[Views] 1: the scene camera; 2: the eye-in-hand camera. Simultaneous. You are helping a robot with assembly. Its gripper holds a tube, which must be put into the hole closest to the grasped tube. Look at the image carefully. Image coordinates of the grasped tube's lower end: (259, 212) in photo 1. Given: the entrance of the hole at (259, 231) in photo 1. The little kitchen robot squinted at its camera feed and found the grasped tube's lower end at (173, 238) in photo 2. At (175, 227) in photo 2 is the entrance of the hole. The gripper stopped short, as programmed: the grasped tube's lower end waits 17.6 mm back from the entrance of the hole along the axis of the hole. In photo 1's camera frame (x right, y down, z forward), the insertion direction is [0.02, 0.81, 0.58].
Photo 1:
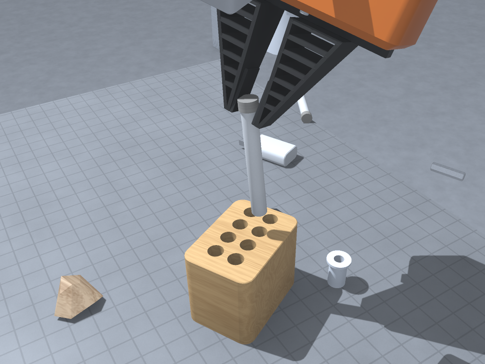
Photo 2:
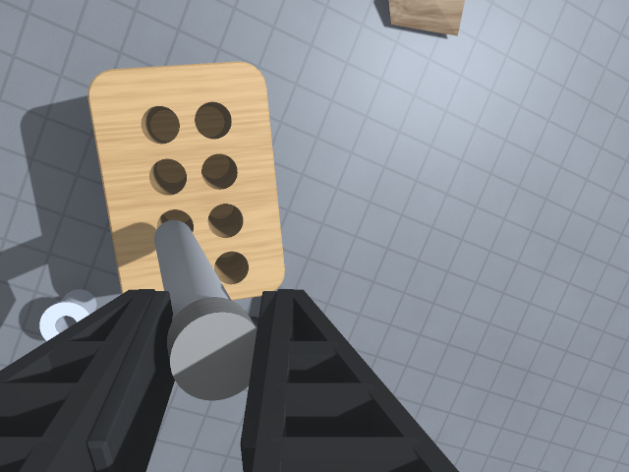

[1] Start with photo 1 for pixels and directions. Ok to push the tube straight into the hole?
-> No. Swing the tube's tail end 5° right and 3° toward the camera, pivoting on its tip. Then slide it straight in.

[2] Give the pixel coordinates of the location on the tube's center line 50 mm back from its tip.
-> (253, 150)

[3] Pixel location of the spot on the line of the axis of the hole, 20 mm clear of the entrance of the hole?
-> (259, 209)

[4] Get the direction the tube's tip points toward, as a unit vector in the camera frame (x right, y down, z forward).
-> [0.10, 0.84, 0.53]

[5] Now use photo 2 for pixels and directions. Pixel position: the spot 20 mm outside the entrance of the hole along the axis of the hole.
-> (173, 239)

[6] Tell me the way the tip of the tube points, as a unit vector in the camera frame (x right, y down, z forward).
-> [-0.32, -0.19, 0.93]

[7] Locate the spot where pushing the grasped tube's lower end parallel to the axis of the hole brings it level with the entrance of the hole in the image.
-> (175, 227)

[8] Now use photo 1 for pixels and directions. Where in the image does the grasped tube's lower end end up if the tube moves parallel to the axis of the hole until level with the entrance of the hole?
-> (259, 231)
